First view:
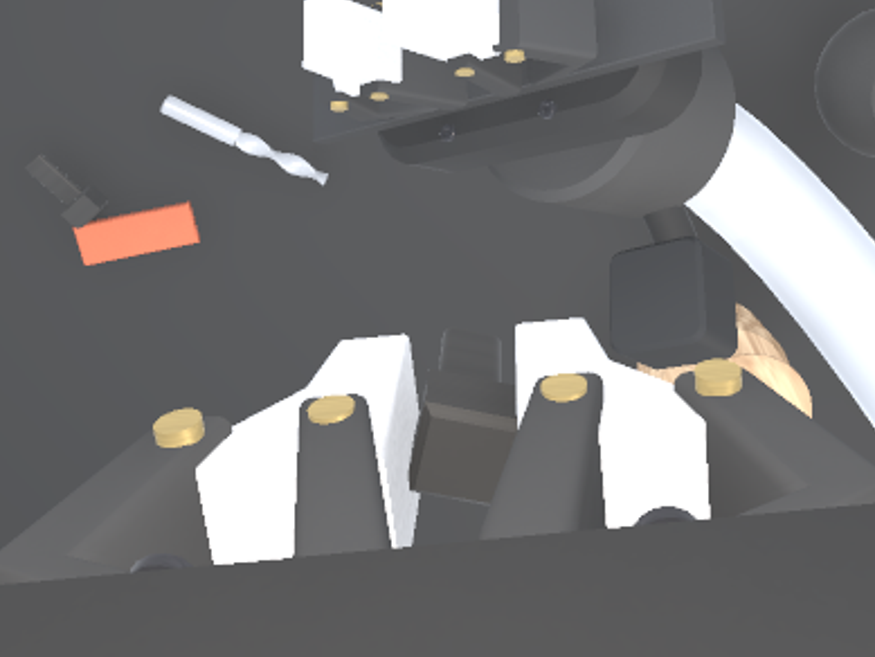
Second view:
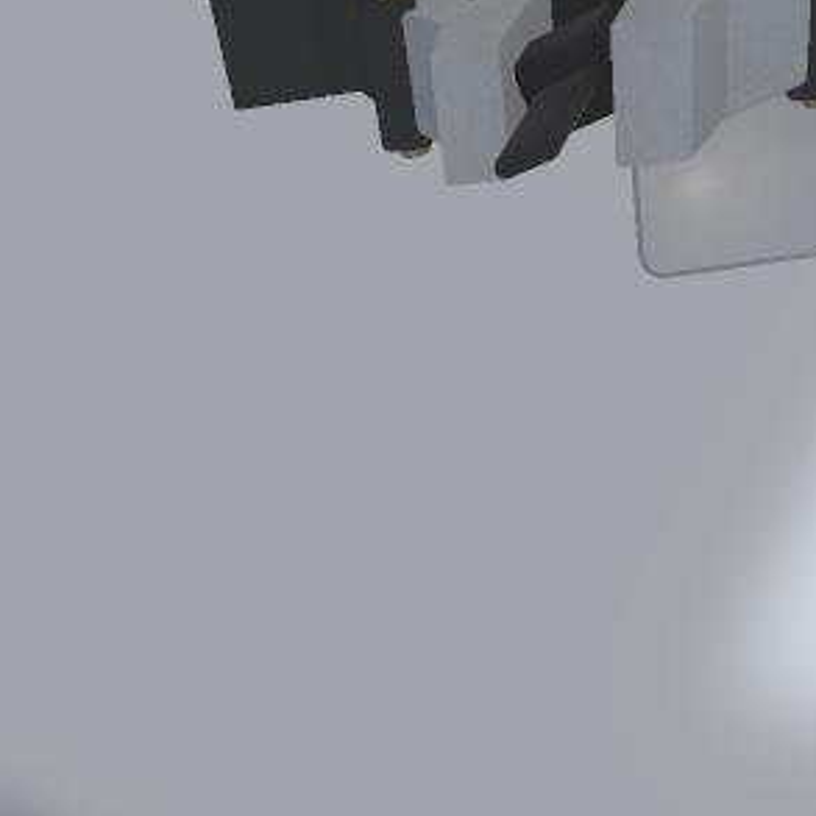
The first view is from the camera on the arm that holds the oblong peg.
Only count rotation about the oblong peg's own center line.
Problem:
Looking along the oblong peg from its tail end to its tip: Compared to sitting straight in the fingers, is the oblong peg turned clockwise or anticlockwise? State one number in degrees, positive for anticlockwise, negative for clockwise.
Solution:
-18
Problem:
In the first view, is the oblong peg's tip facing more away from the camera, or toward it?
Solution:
Away
